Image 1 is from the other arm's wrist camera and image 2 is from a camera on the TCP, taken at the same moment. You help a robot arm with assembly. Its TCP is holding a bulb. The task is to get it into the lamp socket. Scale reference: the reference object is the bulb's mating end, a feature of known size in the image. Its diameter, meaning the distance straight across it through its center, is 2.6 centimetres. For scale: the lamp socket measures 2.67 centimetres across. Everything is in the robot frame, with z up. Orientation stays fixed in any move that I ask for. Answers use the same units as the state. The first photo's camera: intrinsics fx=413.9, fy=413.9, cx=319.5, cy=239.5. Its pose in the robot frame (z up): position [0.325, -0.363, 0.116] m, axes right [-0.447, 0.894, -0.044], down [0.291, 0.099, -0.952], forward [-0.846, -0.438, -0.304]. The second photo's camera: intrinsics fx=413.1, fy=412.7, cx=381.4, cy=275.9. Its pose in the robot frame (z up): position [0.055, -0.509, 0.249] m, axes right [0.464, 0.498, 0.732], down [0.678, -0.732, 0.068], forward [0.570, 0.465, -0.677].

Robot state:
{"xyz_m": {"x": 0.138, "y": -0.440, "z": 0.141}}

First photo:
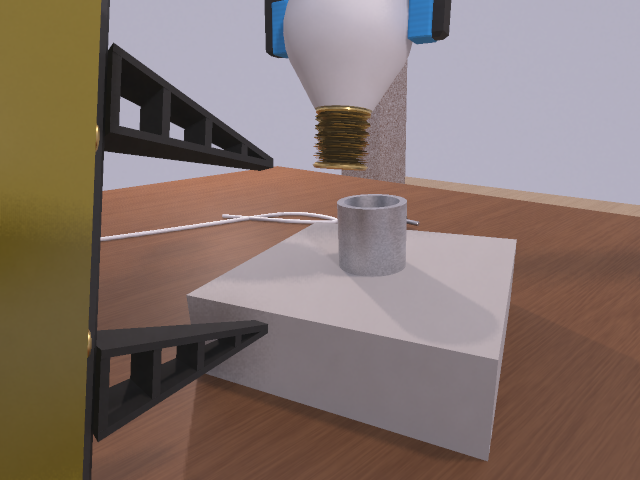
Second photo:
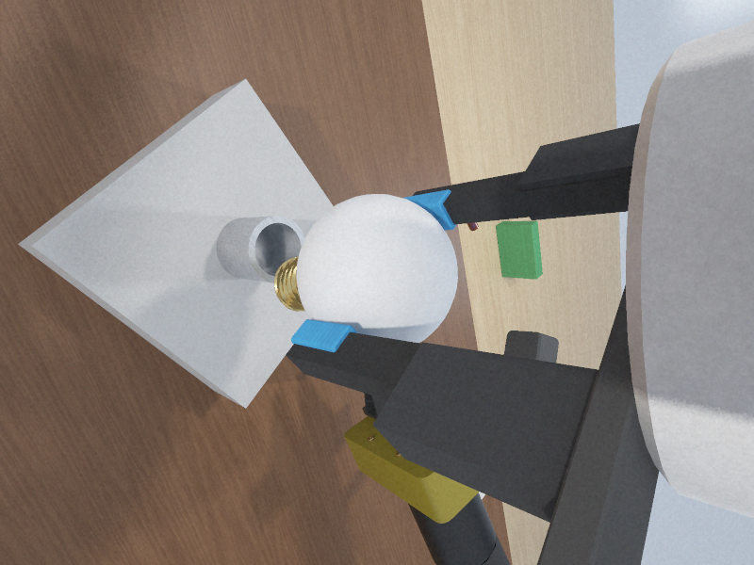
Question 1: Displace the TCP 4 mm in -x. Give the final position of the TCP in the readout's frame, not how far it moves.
{"x": 0.134, "y": -0.440, "z": 0.141}
